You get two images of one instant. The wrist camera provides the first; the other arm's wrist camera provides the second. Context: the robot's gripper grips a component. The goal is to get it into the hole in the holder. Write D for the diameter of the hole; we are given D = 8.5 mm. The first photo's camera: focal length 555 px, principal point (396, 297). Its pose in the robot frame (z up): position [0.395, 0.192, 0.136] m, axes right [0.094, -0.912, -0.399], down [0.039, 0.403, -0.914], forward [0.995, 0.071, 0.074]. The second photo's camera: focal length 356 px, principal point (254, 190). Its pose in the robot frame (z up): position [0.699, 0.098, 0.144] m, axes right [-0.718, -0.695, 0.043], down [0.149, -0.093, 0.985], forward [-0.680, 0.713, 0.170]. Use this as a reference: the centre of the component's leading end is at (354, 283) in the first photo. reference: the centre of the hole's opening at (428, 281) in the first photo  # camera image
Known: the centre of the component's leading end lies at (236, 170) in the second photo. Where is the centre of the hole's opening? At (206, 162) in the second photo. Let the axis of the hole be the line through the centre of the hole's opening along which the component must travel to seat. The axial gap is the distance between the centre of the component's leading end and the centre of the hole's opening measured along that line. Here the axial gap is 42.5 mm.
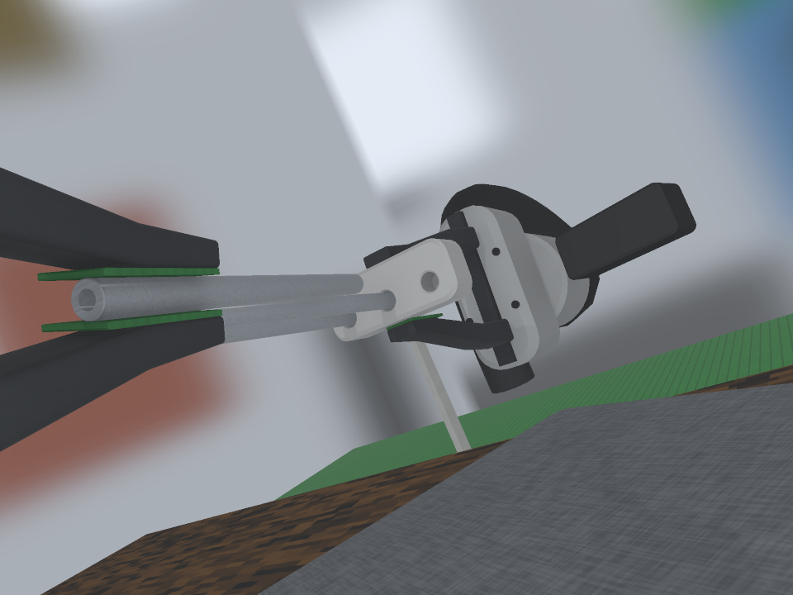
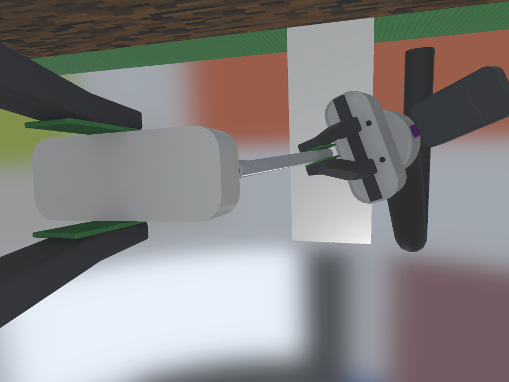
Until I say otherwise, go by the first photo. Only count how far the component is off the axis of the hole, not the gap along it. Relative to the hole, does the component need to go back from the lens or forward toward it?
Forward toward the lens, 7.0 mm.
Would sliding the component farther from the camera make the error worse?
Yes
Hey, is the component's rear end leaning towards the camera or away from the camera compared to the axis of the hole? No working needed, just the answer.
towards
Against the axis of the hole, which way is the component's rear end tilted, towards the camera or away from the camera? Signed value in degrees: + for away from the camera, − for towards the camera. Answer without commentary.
-14.5
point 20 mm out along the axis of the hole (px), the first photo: (403, 283)
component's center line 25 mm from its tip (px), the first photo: (323, 285)
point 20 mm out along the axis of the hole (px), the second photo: (230, 163)
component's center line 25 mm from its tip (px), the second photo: (264, 165)
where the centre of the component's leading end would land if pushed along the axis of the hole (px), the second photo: (189, 171)
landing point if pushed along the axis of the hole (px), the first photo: (414, 281)
